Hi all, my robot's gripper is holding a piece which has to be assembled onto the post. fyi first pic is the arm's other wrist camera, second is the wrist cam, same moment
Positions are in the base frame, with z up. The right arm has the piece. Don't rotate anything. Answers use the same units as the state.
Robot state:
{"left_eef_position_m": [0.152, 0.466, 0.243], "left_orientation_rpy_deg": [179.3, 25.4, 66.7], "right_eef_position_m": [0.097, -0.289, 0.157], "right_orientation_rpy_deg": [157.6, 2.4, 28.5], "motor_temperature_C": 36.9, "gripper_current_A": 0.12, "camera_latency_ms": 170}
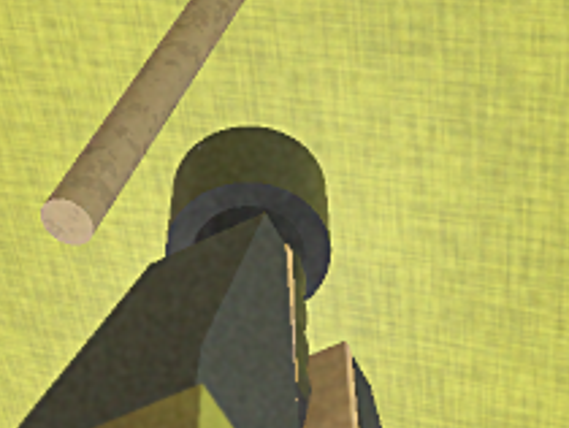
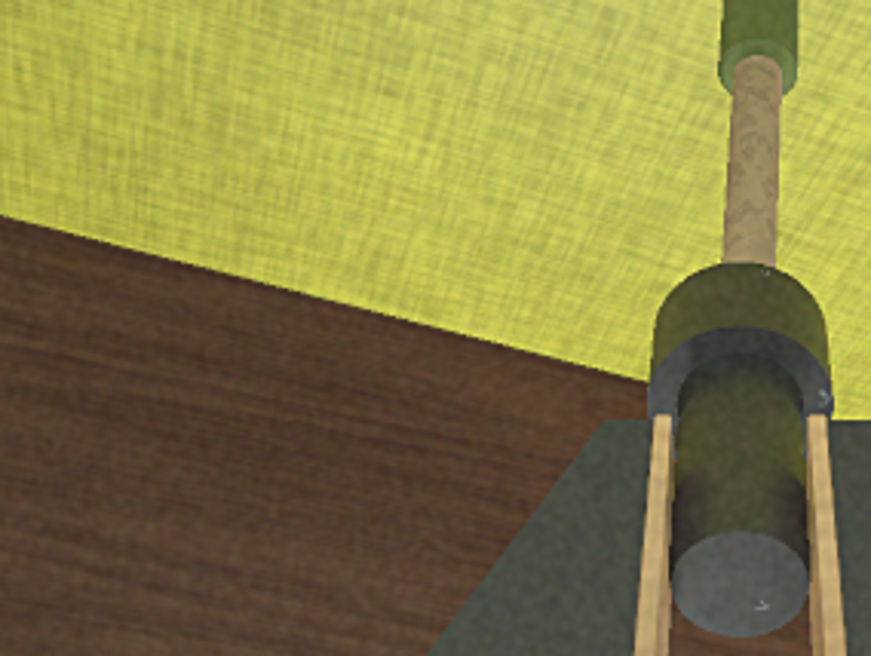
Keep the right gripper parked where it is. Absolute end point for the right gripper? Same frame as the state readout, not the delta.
[0.097, -0.289, 0.157]
